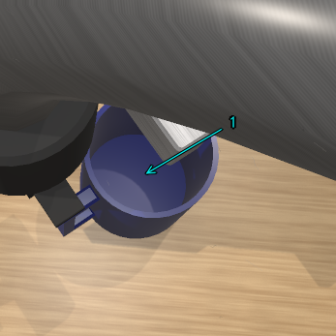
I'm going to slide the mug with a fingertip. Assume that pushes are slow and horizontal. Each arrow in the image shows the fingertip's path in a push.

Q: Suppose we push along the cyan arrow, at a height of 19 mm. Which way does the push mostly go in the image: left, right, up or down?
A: left

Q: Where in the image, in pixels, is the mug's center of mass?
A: (133, 176)

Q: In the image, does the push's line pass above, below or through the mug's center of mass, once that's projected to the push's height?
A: Through it

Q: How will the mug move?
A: It slides along with almost no turn.
